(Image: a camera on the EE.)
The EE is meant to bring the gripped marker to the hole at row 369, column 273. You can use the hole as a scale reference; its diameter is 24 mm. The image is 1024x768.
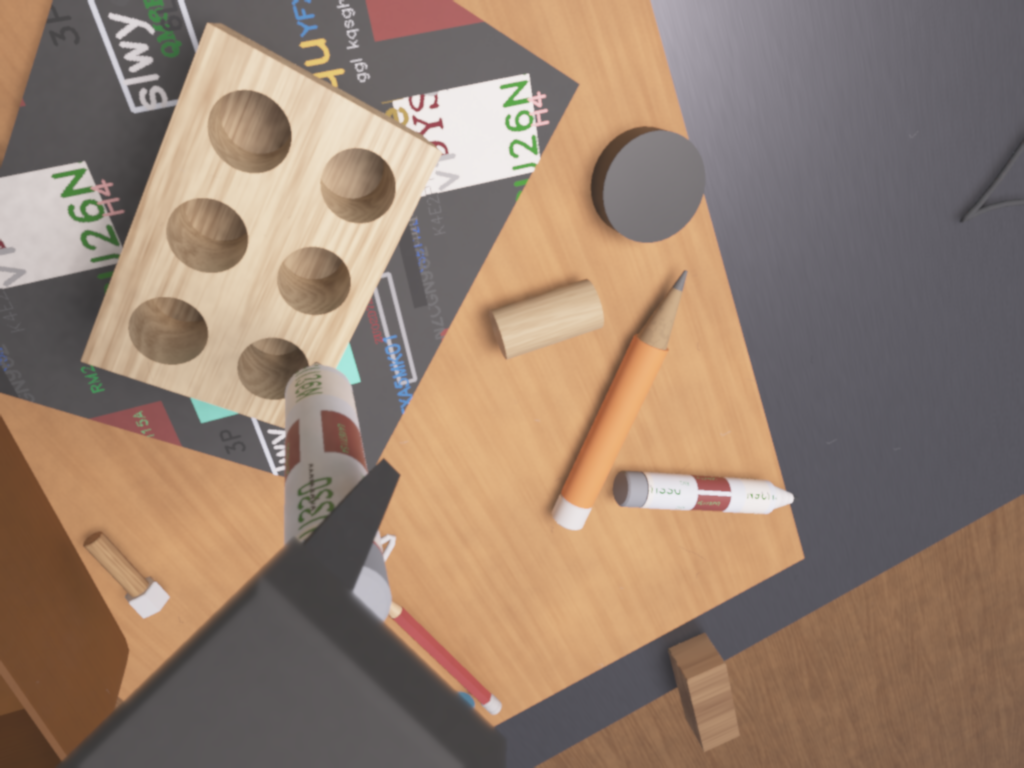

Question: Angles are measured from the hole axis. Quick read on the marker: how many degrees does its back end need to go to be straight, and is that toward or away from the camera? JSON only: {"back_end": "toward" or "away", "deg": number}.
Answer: {"back_end": "away", "deg": 2}
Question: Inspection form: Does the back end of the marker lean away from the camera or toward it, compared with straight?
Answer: The back end leans 2° toward the camera.
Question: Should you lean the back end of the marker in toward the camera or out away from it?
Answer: away
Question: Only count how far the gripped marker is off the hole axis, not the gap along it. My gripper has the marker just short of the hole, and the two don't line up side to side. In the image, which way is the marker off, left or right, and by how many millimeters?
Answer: Right, 13.5 mm
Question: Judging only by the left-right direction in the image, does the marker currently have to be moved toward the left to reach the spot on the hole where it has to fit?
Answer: Yes
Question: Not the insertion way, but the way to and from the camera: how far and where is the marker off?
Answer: 13.3 mm too close to the camera
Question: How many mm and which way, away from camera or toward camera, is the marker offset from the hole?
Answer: 13.3 mm toward the camera.
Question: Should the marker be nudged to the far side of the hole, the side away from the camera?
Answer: Yes
